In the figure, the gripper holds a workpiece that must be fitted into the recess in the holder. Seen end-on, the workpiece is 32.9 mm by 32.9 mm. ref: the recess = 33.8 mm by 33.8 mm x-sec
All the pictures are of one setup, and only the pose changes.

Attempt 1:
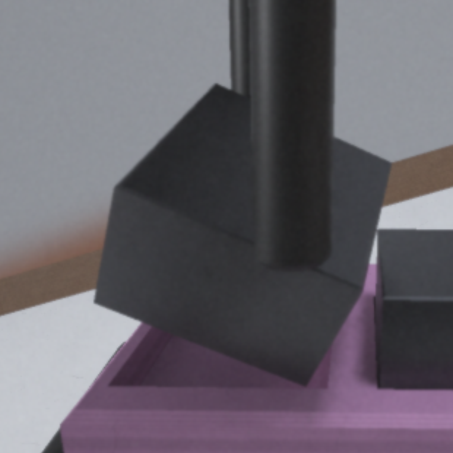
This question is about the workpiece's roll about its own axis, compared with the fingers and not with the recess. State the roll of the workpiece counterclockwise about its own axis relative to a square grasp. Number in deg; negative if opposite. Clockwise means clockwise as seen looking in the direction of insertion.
-16
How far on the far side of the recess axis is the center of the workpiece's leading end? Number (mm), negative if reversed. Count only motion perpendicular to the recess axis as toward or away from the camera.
-3.8
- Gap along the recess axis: 13.3 mm

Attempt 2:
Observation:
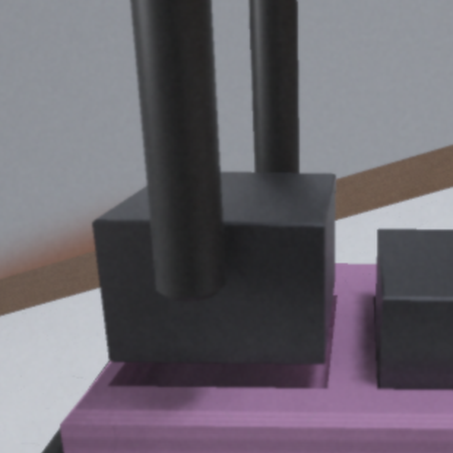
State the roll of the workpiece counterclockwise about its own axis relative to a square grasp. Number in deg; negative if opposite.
8
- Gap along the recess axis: 3.7 mm

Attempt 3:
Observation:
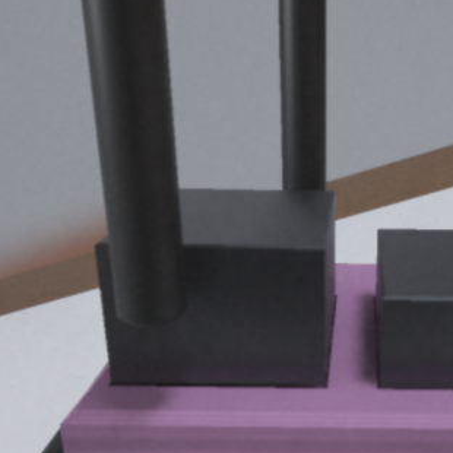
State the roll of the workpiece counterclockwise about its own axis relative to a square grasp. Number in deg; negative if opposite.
21
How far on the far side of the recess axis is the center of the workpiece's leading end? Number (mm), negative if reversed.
-0.1
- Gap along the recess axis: 0.2 mm

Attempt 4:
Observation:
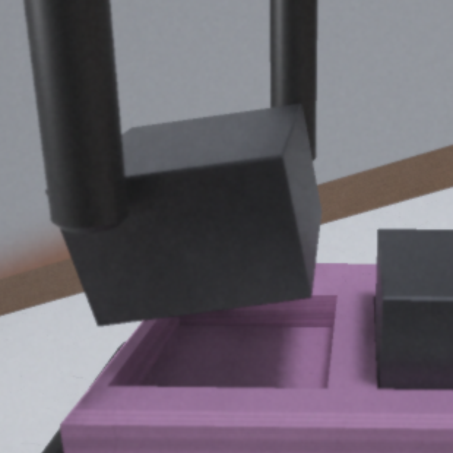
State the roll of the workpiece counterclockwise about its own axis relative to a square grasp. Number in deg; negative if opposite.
26
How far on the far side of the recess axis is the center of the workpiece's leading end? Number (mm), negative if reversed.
1.6
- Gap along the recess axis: 13.4 mm

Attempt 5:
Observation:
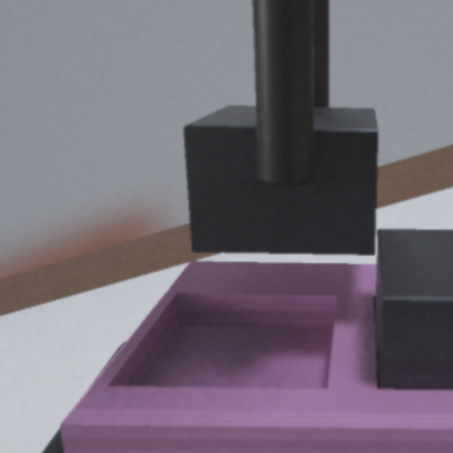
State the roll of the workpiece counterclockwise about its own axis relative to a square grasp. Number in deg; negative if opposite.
0
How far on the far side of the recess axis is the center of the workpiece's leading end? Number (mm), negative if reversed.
17.2
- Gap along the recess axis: 14.6 mm

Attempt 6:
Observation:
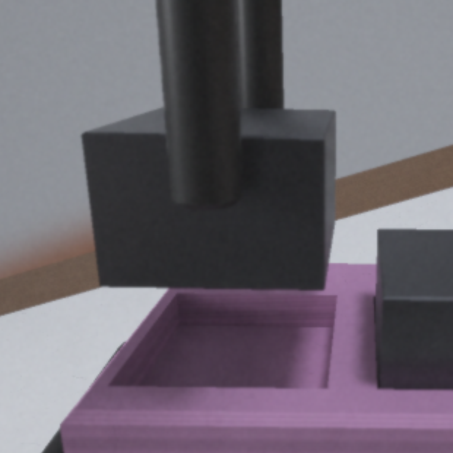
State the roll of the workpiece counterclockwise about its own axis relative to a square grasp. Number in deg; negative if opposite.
0
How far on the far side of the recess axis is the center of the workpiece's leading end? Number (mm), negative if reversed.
0.0
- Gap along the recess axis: 16.1 mm

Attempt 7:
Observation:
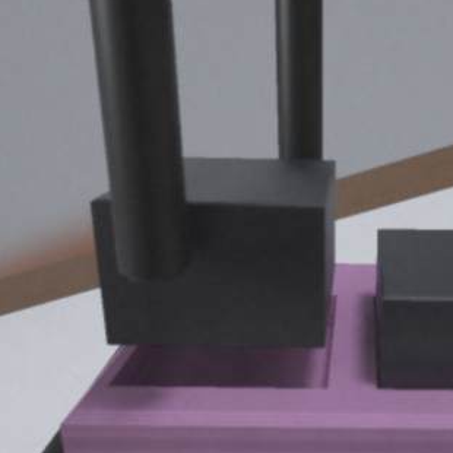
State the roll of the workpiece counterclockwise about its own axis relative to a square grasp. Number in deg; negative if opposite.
19
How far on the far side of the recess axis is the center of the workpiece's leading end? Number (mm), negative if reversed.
0.0
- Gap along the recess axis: 6.5 mm
